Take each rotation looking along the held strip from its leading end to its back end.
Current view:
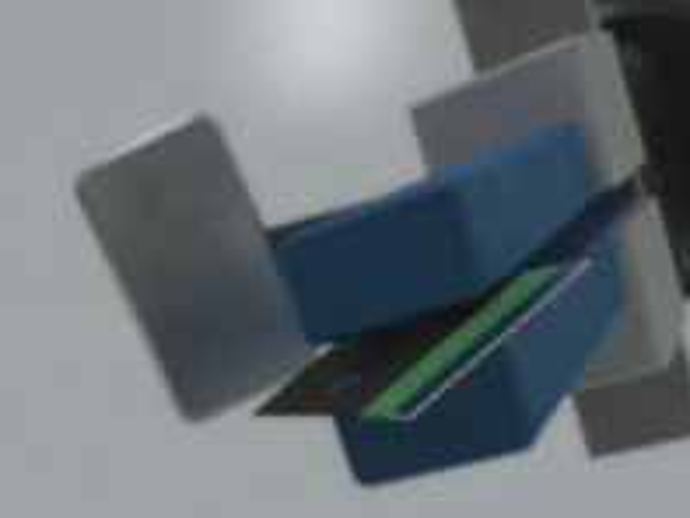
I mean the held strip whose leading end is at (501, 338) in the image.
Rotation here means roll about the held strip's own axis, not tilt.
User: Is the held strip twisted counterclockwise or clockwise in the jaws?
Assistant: counterclockwise
